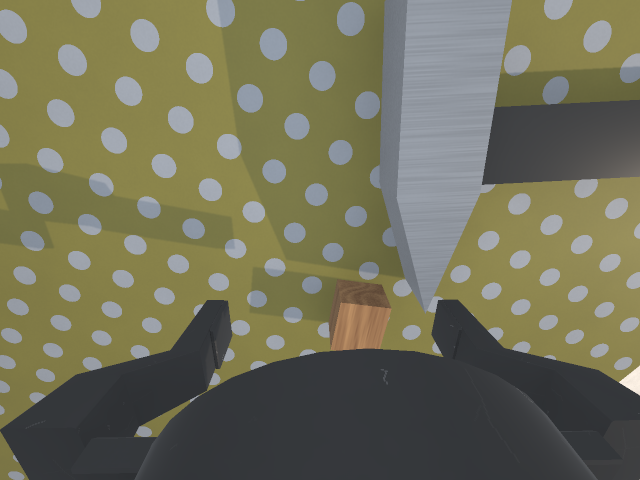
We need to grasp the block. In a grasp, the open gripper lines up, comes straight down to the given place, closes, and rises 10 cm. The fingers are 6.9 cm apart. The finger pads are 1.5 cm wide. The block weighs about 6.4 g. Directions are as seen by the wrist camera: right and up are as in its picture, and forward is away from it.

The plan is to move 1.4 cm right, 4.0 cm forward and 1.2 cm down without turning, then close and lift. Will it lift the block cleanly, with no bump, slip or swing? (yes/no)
yes

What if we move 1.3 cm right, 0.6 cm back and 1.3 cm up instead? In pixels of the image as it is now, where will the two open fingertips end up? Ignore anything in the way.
(265, 281) and (480, 281)

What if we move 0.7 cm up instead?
(230, 297) and (434, 297)
